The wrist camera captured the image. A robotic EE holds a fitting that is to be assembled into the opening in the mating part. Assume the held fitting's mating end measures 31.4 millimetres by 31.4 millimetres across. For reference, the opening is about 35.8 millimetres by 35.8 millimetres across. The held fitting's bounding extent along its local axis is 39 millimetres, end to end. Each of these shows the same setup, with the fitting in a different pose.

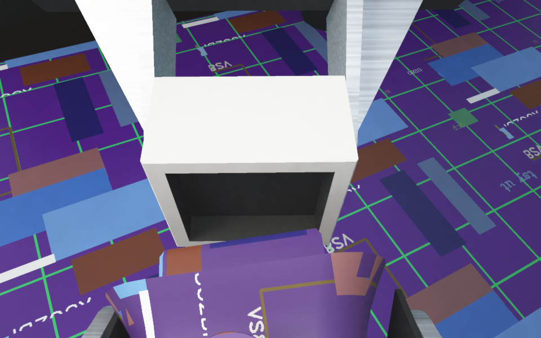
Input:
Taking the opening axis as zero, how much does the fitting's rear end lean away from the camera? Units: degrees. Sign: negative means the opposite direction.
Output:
4
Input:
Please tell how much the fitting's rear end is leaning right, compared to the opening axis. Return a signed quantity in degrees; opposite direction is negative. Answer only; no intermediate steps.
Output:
5
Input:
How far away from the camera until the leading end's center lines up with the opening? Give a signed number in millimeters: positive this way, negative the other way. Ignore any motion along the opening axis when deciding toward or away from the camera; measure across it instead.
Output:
2.2
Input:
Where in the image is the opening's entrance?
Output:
(251, 211)
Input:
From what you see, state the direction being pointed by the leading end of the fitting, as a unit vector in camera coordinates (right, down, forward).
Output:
[-0.10, -0.87, 0.48]

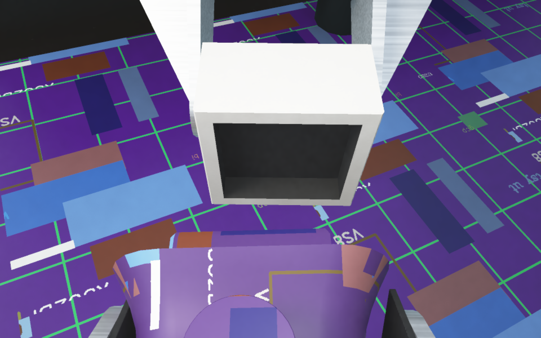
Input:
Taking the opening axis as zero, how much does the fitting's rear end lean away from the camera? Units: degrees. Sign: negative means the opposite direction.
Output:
-2
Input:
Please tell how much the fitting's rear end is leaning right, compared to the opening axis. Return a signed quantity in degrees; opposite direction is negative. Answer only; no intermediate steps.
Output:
1
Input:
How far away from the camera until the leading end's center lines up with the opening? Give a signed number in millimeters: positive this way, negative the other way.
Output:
3.8
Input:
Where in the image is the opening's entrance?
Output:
(284, 166)
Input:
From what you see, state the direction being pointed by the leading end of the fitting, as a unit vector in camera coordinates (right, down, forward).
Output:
[-0.01, -0.81, 0.59]

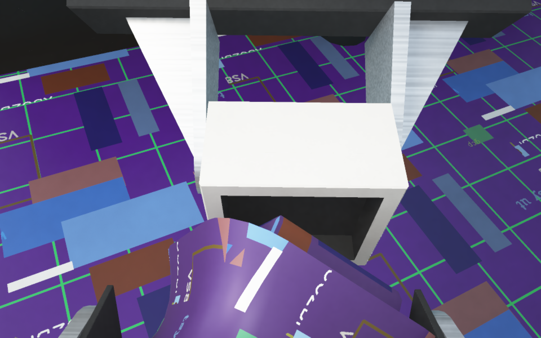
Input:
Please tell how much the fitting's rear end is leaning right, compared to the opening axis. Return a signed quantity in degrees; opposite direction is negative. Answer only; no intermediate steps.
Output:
-22
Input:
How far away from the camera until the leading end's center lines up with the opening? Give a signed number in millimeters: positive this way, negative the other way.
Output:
6.6
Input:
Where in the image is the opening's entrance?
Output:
(296, 232)
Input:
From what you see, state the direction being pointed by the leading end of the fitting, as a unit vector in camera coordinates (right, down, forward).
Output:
[0.38, -0.77, 0.51]

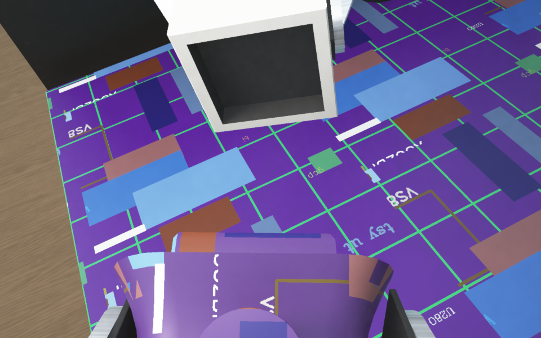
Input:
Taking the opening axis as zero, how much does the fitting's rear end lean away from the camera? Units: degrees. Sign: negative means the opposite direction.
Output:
0
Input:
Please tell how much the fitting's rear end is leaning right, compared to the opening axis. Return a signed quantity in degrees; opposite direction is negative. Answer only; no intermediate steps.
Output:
0
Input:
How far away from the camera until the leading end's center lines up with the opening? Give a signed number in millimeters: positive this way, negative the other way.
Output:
2.4
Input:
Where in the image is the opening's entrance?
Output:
(261, 80)
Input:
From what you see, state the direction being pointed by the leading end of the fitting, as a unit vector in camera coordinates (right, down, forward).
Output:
[0.01, -0.83, 0.55]

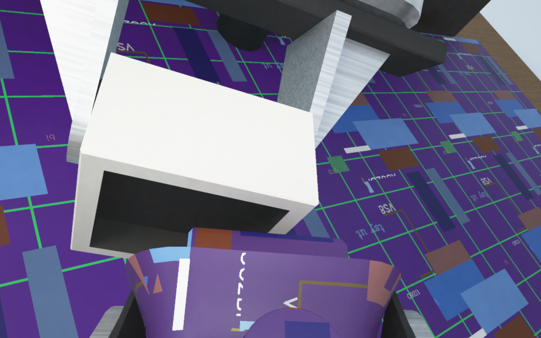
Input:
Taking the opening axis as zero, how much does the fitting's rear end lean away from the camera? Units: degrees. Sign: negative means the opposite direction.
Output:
0
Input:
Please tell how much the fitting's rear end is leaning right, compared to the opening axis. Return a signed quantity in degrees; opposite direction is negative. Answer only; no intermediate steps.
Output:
1
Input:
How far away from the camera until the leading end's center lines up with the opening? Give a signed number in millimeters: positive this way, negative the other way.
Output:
-4.9
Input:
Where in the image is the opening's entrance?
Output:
(180, 230)
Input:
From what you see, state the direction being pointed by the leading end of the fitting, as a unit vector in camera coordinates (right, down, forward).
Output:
[0.00, -0.83, 0.55]

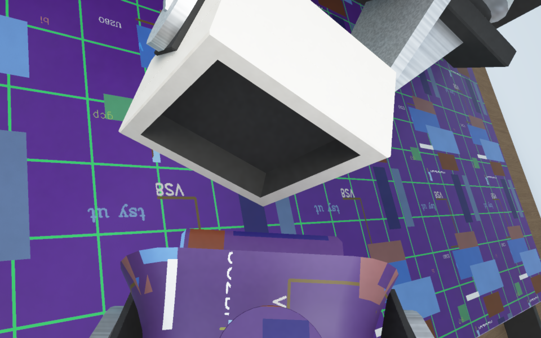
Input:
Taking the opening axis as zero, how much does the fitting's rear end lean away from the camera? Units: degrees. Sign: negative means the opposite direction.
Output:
-5
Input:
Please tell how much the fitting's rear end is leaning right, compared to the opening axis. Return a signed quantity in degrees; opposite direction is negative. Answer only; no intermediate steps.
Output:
10
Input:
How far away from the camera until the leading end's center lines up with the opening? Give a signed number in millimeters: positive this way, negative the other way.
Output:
-14.5
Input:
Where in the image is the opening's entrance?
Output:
(243, 144)
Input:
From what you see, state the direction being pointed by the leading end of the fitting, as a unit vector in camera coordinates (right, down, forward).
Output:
[0.01, -0.83, 0.56]

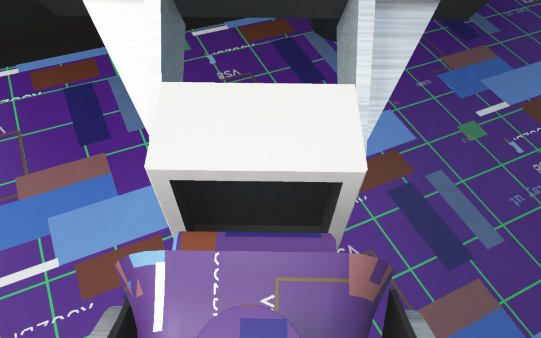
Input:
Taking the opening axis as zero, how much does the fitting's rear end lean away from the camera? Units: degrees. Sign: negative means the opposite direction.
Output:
0
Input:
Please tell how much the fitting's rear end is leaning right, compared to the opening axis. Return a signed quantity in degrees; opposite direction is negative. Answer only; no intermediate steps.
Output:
0
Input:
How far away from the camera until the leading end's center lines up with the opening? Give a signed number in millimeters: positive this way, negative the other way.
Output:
0.0
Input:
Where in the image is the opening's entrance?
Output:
(256, 221)
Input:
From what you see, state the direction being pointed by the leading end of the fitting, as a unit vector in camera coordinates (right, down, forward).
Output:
[0.01, -0.83, 0.56]

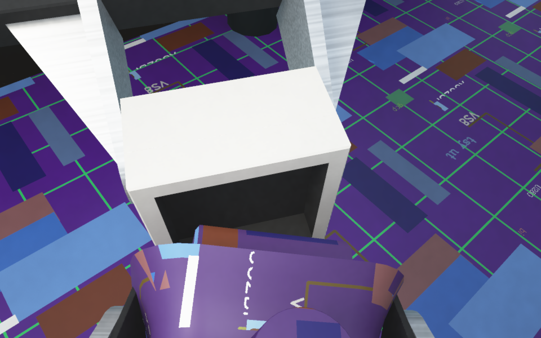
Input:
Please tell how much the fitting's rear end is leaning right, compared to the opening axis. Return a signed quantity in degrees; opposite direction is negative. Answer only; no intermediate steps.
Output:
-14
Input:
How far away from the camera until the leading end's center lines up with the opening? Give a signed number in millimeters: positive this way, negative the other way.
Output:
-2.1
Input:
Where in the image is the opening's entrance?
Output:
(246, 220)
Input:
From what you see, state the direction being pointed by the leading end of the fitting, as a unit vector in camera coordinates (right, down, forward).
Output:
[0.01, -0.83, 0.56]
